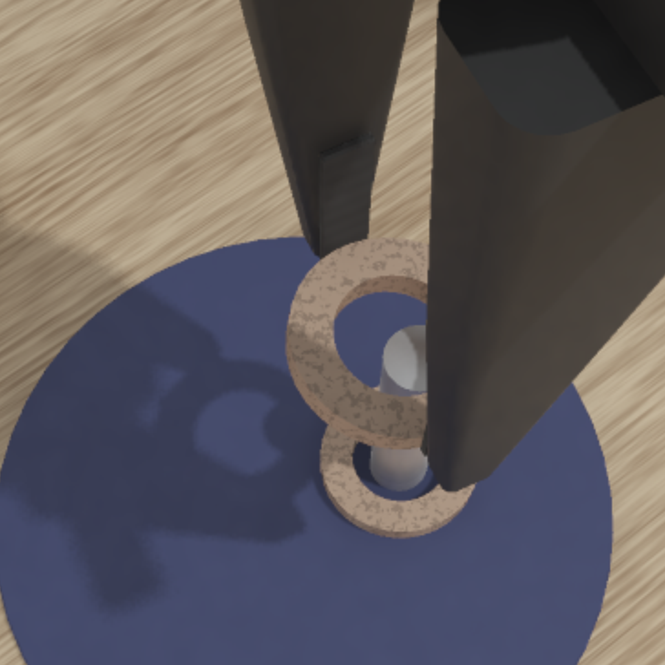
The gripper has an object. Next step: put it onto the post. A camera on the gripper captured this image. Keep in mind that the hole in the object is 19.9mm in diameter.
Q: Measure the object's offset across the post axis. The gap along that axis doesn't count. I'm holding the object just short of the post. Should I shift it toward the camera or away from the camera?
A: I should shift it away from the camera.
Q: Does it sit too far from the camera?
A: No.
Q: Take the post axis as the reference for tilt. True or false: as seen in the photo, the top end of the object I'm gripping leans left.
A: False
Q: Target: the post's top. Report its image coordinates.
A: (420, 357)
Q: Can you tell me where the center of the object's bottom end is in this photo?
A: (392, 349)
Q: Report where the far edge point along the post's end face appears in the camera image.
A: (425, 325)
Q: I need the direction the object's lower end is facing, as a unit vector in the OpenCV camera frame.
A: [-0.12, 0.28, 0.95]
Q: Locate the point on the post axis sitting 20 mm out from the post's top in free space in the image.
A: (434, 289)
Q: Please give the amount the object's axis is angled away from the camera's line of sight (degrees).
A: 30.6
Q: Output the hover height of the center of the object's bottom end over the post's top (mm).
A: 8.9
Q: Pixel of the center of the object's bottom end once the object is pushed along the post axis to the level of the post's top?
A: (388, 376)
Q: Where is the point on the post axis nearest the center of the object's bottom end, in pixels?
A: (426, 329)
